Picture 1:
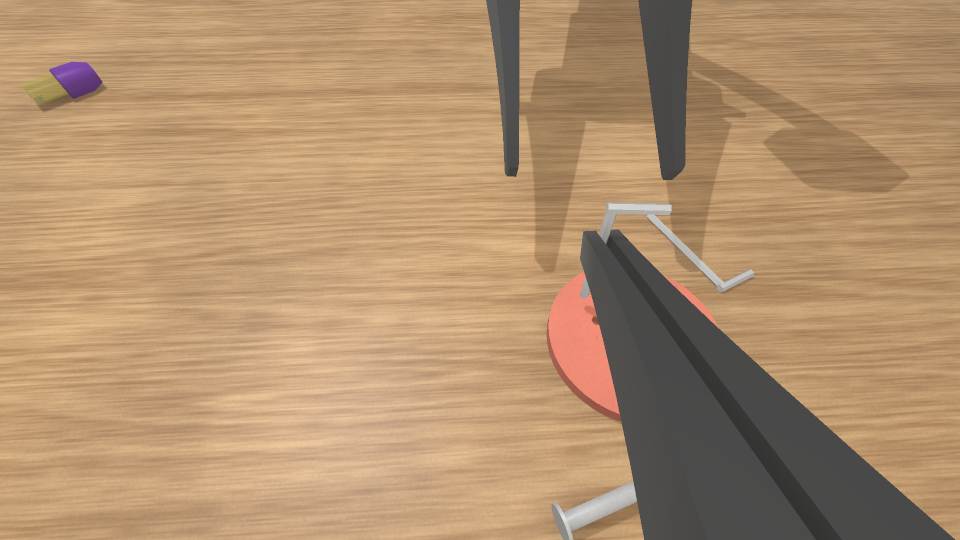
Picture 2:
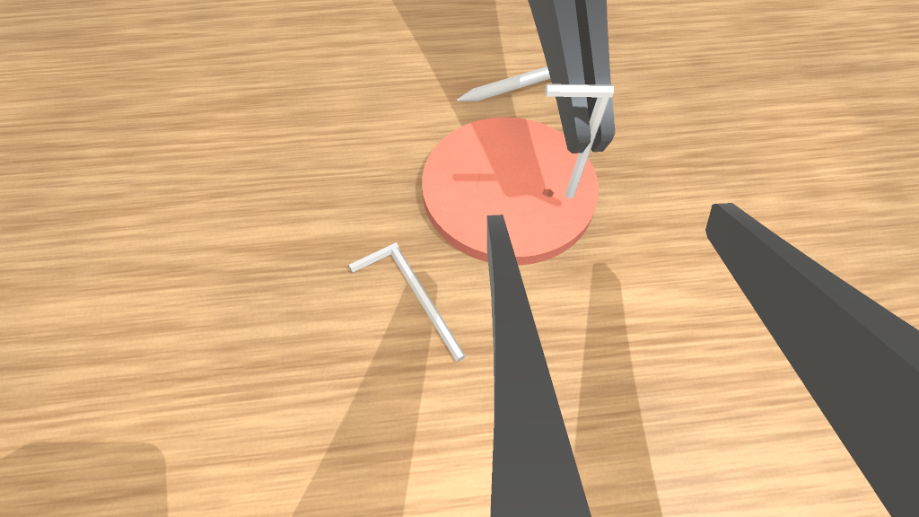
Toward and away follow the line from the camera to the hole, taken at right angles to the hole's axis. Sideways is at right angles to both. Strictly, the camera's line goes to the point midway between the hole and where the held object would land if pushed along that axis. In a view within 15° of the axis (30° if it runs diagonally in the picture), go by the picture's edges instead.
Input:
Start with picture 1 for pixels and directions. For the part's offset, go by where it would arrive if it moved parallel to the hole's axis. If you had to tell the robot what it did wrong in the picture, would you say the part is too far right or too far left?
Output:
I'd say it's too far left.

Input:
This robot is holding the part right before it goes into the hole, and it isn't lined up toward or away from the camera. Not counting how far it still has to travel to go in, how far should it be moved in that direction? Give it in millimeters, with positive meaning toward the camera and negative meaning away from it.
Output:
+3.4 mm

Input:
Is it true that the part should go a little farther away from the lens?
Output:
No
